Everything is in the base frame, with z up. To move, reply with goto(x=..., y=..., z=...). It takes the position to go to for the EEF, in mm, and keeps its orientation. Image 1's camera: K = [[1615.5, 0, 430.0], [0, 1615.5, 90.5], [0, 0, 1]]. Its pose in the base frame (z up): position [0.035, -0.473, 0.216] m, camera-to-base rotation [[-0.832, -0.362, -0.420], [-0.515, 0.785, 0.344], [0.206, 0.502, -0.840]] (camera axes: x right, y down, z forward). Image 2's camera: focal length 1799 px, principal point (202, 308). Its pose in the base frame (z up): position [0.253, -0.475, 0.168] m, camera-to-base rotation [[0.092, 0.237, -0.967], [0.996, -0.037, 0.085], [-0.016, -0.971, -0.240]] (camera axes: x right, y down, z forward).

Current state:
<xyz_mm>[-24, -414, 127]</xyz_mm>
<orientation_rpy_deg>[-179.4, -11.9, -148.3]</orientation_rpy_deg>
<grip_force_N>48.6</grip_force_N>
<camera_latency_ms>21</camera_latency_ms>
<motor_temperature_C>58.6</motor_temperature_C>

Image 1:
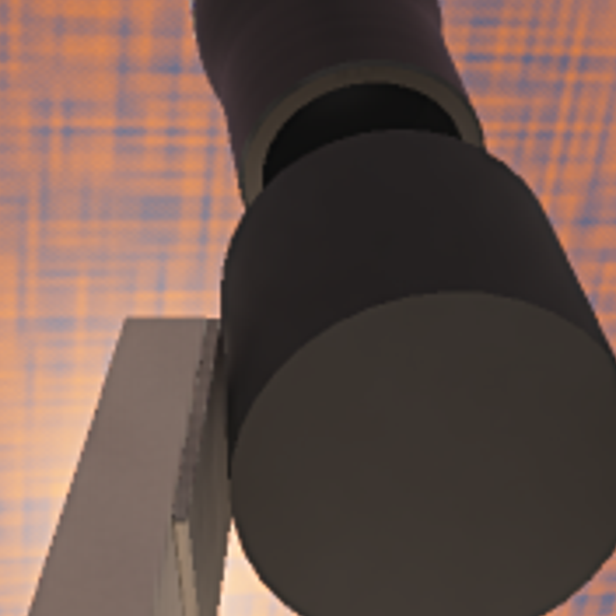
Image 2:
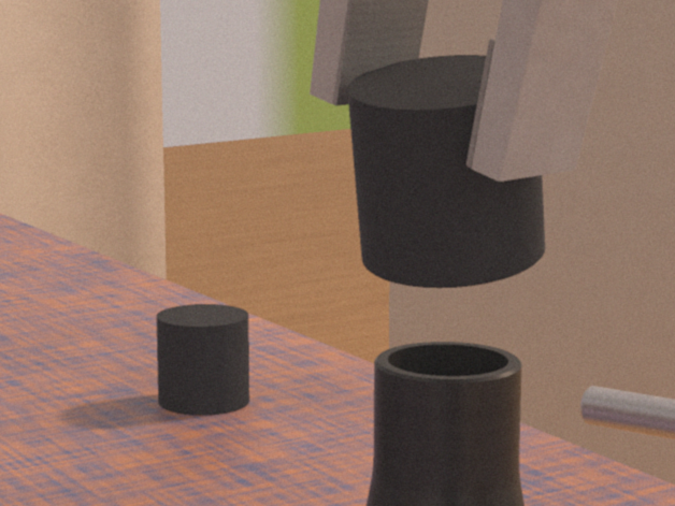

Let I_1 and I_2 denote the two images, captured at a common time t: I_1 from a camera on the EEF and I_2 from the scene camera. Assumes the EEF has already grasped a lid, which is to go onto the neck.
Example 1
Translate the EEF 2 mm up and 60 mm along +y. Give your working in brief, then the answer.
Now at [-24, -414, 127]
Move by [0, 60, 2]
x: -24 + 0 = -24
y: -414 + 60 = -354
z: 127 + 2 = 129
=> goto(x=-24, y=-354, z=129)

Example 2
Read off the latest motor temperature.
58.6 C
